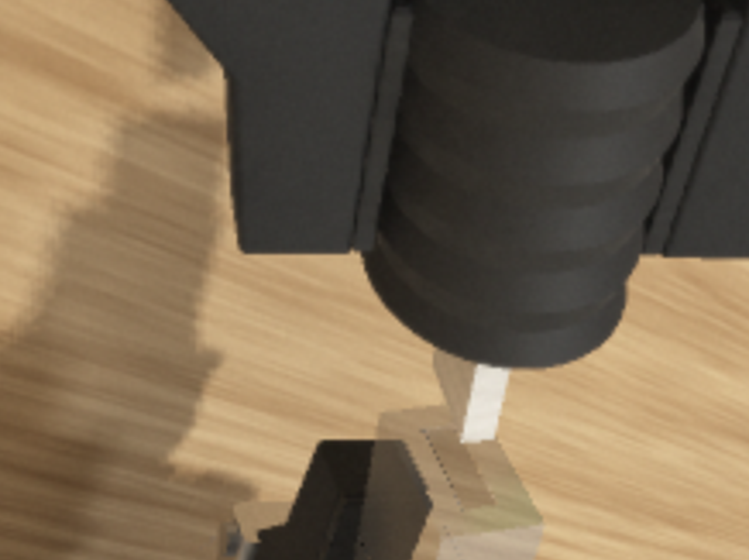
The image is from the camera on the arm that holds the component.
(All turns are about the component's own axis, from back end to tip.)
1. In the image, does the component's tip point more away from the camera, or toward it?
Away
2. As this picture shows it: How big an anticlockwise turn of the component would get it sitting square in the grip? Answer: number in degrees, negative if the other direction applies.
-4.4
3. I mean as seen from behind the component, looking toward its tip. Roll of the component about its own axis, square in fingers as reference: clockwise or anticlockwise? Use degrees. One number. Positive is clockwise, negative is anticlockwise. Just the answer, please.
-4.4
